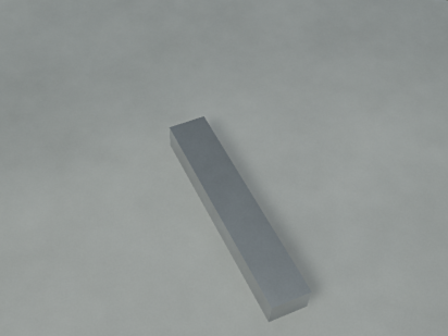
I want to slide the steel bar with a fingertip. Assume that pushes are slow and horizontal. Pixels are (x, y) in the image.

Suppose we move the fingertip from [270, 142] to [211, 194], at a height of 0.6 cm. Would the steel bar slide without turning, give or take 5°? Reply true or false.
false
